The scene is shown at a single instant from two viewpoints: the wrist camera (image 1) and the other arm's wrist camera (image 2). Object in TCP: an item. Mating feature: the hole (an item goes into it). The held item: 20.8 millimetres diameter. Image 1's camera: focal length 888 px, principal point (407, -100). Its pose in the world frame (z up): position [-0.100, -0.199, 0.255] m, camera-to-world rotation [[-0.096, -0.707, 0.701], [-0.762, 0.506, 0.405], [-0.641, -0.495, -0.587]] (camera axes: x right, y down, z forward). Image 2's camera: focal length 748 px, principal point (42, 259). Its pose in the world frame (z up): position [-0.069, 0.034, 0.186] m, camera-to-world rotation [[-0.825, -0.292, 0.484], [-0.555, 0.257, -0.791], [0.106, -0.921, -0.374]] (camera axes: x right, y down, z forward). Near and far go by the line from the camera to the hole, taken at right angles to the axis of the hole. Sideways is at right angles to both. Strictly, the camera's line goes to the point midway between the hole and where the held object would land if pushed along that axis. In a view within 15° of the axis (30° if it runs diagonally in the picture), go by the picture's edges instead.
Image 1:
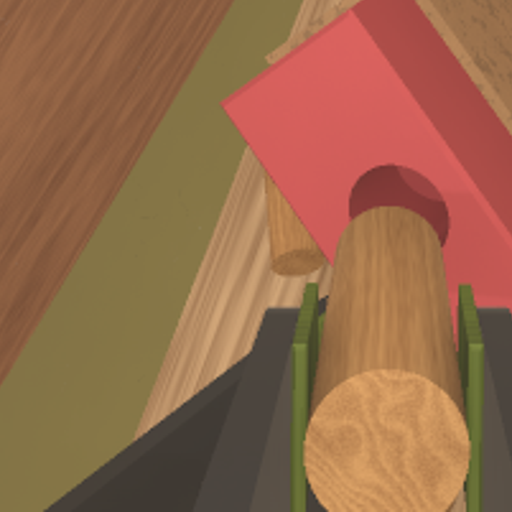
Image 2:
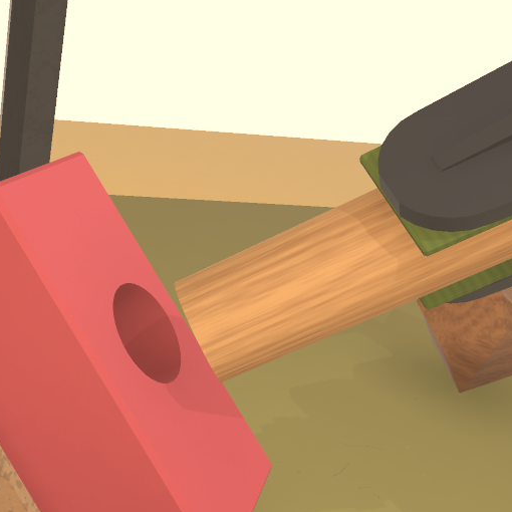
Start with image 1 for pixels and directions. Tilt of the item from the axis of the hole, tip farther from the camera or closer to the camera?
farther
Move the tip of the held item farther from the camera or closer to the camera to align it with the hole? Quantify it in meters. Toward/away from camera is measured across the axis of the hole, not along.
closer, 0.0025 m
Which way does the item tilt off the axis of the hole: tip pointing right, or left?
left
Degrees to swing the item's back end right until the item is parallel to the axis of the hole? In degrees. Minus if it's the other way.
-12
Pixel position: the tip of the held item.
(388, 259)
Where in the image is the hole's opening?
(398, 215)
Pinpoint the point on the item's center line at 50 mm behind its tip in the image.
(387, 408)
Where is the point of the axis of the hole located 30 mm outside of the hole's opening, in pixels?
(341, 298)
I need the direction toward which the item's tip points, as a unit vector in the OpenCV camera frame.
[-0.02, 0.00, 1.00]
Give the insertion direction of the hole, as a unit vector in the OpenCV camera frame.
[0.31, -0.14, 0.94]
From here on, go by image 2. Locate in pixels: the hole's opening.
(148, 332)
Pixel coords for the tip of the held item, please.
(198, 331)
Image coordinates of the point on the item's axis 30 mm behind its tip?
(349, 264)
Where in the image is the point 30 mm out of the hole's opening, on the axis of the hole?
(280, 268)
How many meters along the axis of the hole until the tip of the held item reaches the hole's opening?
0.0101 m
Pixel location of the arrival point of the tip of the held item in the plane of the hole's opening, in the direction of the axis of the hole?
(156, 351)
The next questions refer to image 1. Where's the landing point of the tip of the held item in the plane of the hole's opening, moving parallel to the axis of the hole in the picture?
(405, 234)
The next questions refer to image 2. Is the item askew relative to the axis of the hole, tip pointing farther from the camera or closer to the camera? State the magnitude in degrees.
closer, 21 degrees
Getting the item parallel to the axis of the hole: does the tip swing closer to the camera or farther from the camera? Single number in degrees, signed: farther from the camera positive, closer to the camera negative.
+21
